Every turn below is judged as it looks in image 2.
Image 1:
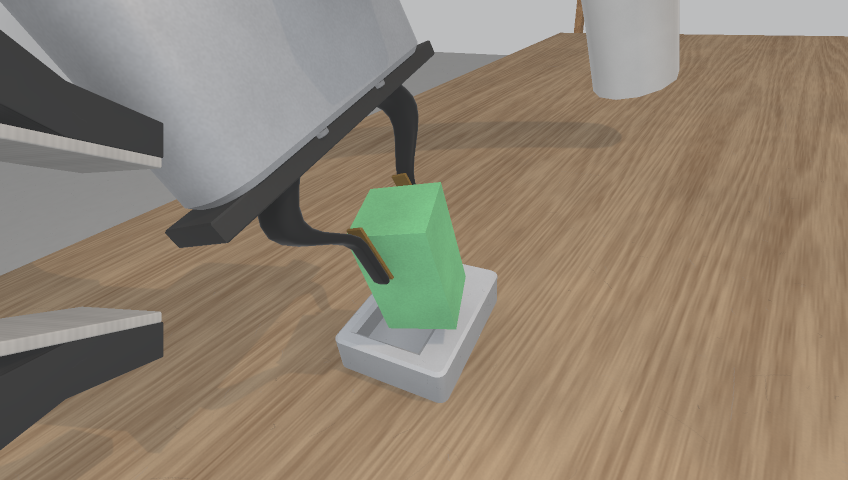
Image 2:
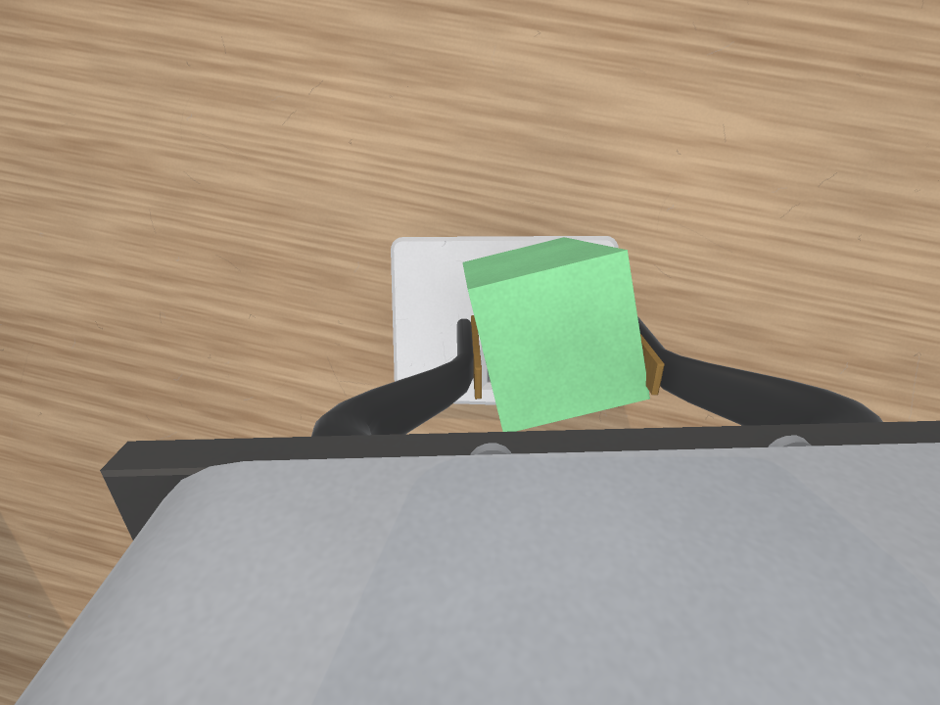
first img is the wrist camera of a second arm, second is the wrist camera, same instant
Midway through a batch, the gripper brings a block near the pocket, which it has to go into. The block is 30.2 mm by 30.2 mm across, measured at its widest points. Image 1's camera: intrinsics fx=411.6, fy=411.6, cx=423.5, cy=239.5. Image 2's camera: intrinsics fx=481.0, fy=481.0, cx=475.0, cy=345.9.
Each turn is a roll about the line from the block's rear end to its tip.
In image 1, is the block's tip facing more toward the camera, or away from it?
away
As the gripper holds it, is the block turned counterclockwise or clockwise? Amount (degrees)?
13.0 deg counterclockwise
